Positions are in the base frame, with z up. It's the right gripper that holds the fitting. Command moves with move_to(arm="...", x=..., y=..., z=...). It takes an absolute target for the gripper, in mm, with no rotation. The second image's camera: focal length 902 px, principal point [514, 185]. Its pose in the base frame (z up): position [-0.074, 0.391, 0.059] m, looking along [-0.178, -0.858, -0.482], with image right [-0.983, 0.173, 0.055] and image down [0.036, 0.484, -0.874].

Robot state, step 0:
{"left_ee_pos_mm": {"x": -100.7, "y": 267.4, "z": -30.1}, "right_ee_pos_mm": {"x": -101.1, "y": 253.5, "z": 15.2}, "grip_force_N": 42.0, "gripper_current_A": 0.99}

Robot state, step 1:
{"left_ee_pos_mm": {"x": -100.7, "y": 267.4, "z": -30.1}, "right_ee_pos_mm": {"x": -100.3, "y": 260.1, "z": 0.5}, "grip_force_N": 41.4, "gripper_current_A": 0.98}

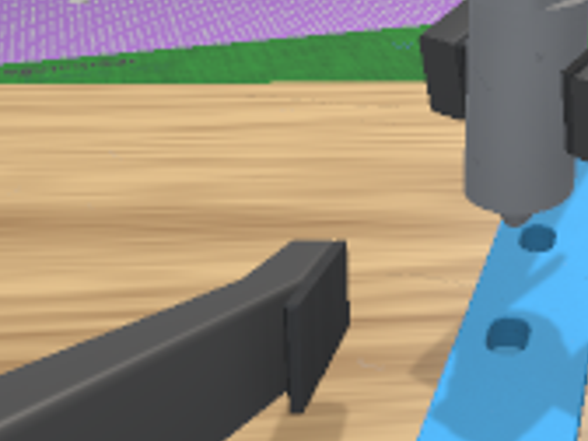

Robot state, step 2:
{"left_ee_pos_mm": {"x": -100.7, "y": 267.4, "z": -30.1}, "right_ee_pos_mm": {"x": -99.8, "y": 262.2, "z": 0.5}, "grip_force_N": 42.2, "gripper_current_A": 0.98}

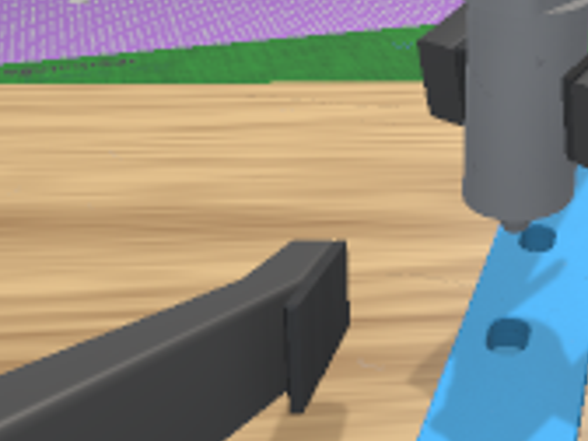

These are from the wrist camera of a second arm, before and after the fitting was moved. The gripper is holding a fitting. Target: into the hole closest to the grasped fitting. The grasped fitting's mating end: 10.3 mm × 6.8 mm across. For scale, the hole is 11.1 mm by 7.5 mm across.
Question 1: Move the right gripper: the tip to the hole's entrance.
move_to(arm="right", x=-99.2, y=263.6, z=-22.2)
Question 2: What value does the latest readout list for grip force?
42.2 N
